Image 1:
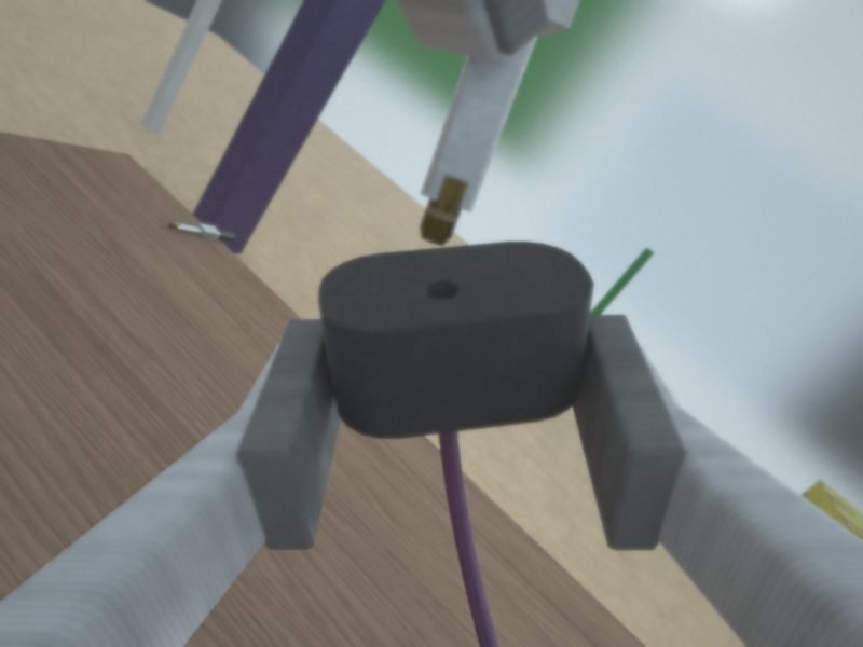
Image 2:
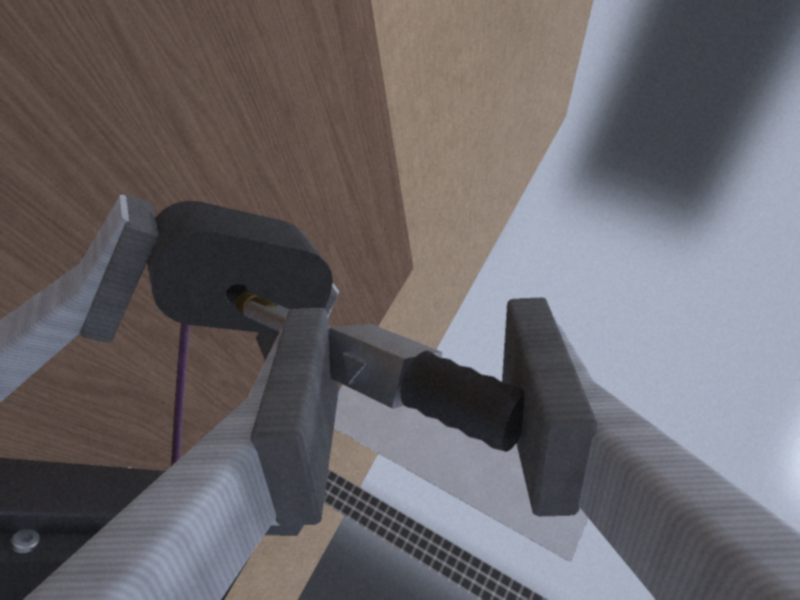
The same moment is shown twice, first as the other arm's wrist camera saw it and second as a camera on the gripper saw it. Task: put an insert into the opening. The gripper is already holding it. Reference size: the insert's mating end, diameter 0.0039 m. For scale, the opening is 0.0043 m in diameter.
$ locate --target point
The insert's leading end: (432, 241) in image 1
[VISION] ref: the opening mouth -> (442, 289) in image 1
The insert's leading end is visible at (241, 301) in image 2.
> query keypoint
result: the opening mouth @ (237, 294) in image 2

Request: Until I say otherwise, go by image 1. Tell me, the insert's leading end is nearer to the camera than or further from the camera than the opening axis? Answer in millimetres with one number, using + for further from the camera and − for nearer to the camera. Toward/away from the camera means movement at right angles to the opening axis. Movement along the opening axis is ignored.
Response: 1

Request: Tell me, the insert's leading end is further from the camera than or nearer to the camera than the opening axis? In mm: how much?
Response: 1 mm further

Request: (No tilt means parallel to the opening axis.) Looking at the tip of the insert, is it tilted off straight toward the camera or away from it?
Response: Toward

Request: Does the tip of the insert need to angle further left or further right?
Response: Further right

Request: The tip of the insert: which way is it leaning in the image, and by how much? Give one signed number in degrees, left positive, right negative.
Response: 22°
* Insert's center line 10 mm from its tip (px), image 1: (462, 156)
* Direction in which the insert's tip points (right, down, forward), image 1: [-0.34, 0.90, 0.28]
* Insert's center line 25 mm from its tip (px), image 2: (347, 347)
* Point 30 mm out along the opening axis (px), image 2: (279, 391)
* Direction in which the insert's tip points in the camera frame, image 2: [-0.80, -0.28, 0.53]
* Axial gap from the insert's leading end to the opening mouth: 6 mm
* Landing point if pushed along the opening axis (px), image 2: (235, 287)
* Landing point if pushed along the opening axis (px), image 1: (433, 284)
